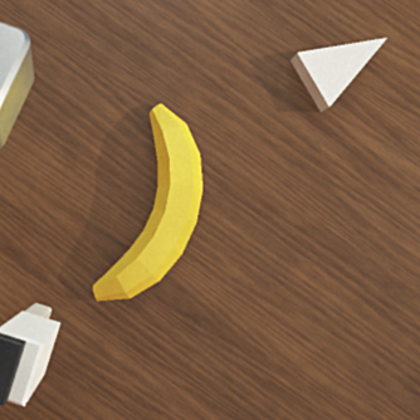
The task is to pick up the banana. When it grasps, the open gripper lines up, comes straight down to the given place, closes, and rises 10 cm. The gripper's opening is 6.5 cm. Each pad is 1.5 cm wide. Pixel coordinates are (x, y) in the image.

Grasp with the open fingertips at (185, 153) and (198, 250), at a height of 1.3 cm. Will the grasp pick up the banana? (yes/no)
no
